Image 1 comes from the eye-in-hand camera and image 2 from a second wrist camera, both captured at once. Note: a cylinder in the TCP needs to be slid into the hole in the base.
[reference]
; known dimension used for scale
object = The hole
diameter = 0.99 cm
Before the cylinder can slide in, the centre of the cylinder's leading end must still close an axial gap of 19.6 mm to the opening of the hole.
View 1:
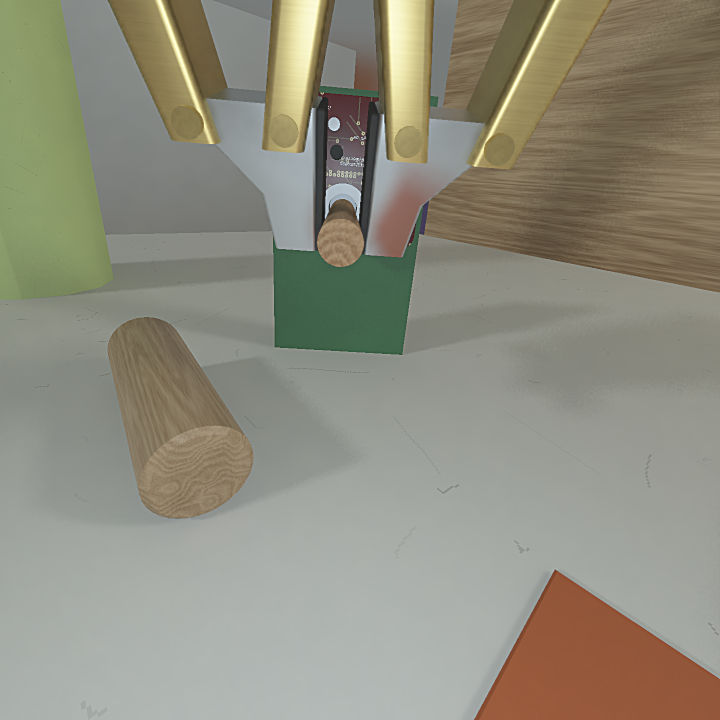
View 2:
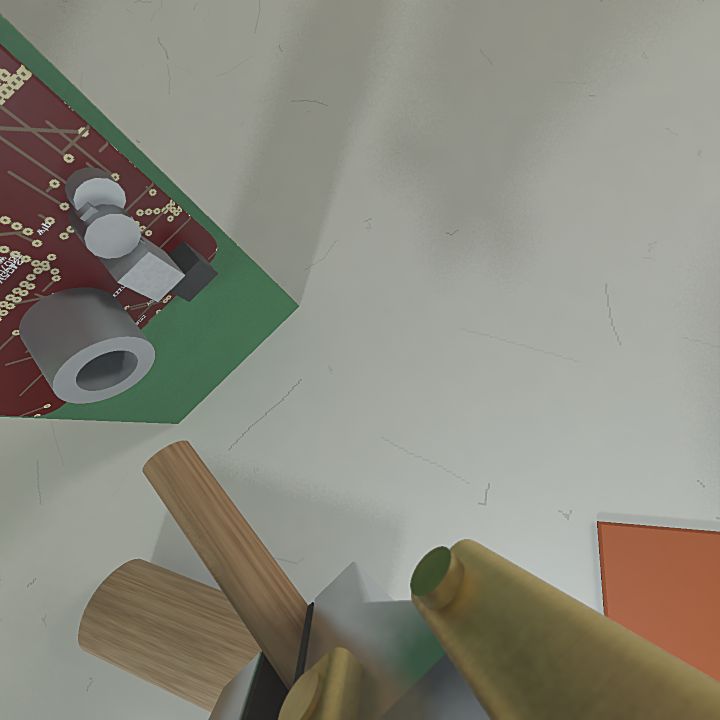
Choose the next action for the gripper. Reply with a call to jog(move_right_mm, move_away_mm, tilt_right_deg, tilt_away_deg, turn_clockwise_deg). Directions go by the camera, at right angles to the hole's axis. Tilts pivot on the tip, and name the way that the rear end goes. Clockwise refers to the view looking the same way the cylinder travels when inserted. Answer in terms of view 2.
jog(0.1, 0.2, 0, 0, 0)
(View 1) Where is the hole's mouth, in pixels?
(342, 208)
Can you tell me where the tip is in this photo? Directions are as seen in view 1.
(342, 212)
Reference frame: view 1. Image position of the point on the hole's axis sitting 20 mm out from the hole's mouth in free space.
(342, 213)
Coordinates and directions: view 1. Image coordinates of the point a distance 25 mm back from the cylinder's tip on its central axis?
(341, 221)
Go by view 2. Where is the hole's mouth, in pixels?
(108, 371)
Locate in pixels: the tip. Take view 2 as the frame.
(166, 456)
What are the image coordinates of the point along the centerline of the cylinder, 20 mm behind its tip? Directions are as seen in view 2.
(240, 562)
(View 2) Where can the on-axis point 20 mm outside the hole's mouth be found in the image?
(169, 458)
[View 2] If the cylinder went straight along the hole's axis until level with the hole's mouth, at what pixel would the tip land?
(107, 370)
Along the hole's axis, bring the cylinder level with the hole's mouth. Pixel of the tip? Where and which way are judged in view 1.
(342, 208)
